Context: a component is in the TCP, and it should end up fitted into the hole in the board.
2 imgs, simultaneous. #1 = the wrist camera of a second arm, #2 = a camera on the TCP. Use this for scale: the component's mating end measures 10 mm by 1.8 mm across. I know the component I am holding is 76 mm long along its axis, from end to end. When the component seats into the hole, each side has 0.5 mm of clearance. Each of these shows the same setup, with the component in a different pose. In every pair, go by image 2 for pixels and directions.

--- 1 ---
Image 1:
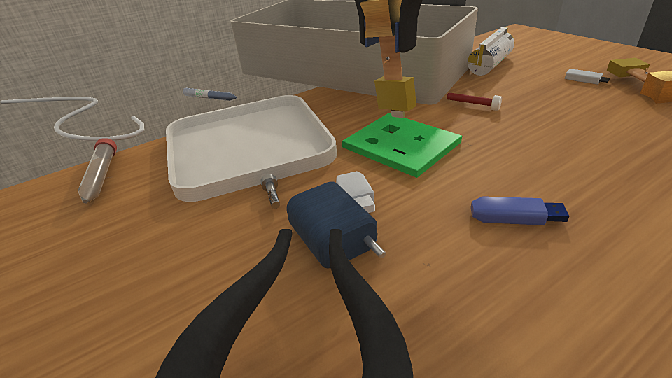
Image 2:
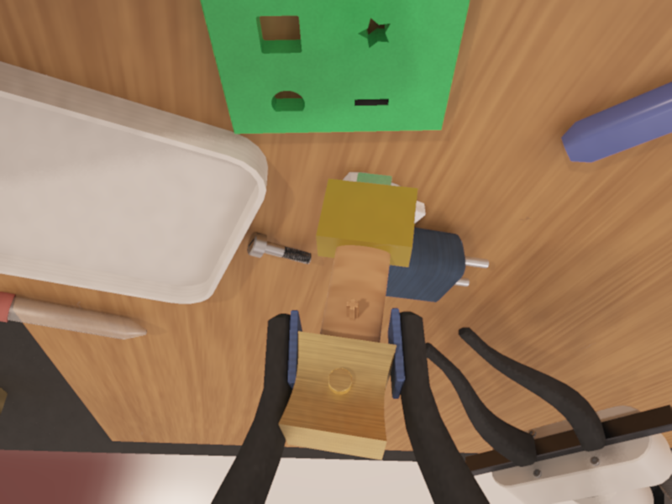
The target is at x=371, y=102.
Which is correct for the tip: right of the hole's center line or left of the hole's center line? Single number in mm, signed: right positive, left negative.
-0.5

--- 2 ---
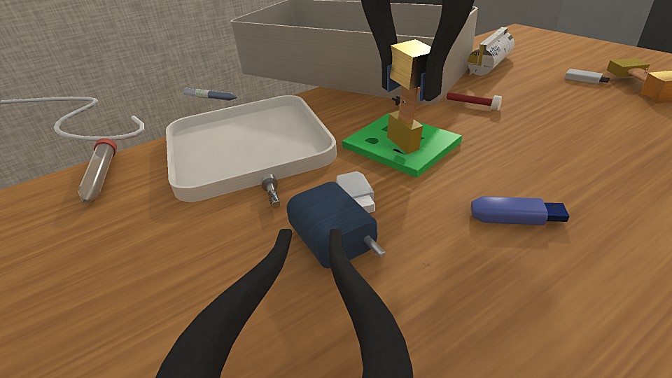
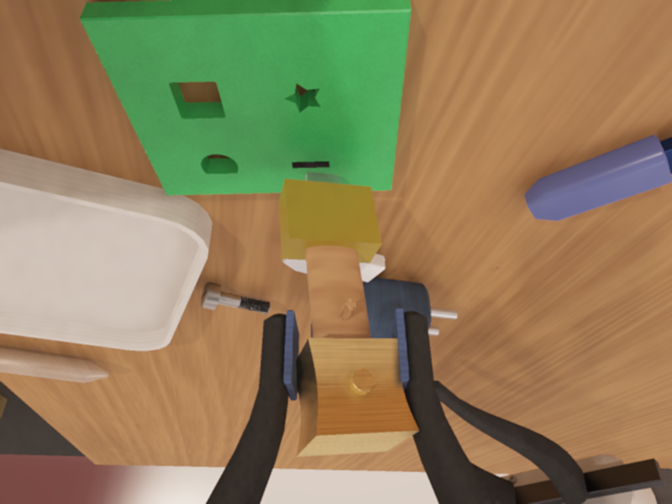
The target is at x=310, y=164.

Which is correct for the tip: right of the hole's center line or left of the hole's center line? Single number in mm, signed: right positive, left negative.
3.5

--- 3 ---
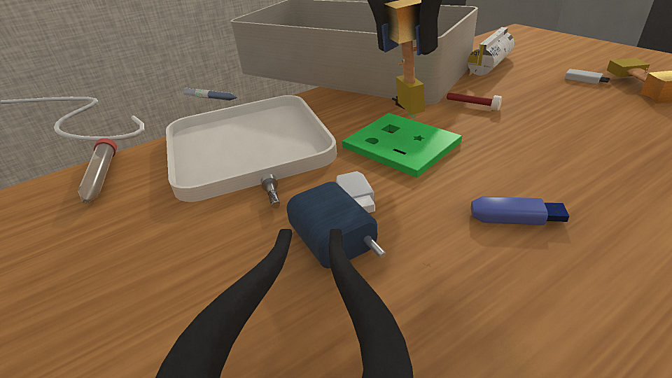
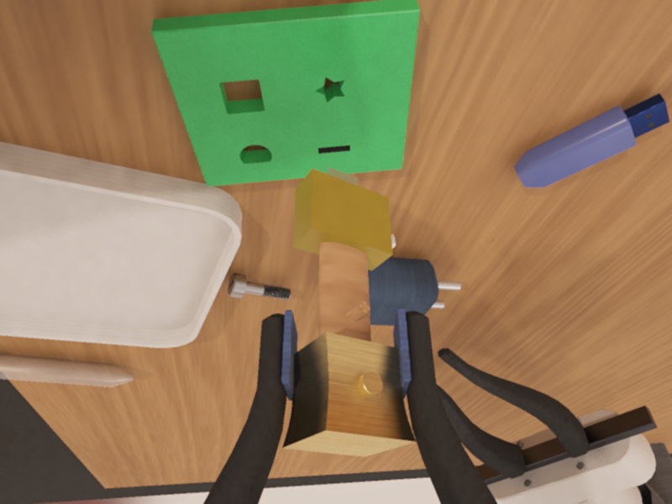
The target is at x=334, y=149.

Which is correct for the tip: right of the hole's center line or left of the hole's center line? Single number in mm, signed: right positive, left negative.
1.5

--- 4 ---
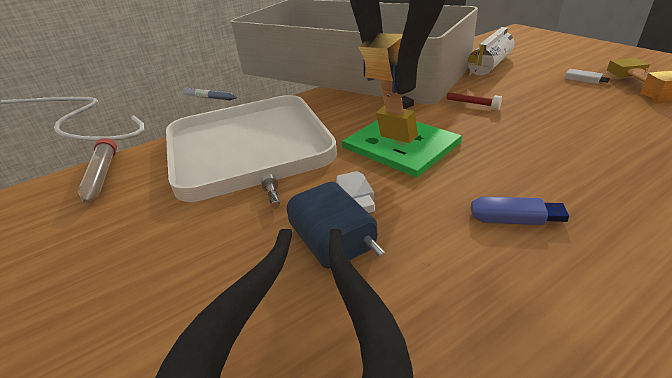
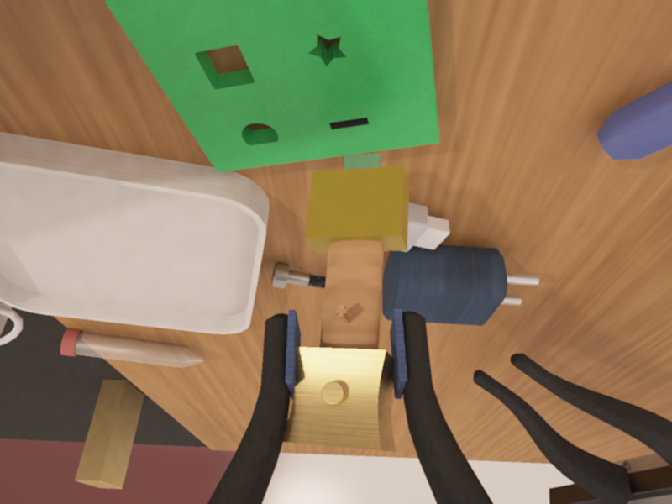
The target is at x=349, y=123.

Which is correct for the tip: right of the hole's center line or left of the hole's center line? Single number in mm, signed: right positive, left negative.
4.1

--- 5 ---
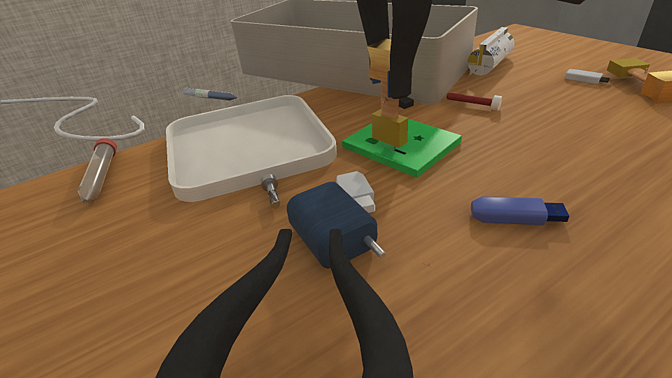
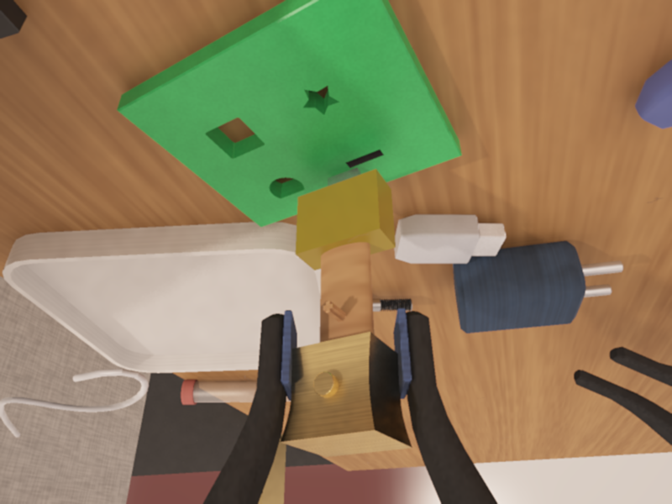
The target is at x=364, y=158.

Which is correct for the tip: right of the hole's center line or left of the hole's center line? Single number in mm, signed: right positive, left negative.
-6.1
